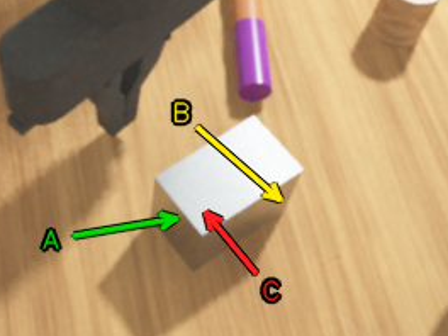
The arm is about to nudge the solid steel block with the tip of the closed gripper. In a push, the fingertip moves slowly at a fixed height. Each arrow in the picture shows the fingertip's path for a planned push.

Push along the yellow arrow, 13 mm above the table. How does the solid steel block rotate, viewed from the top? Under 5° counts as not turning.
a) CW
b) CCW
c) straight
a
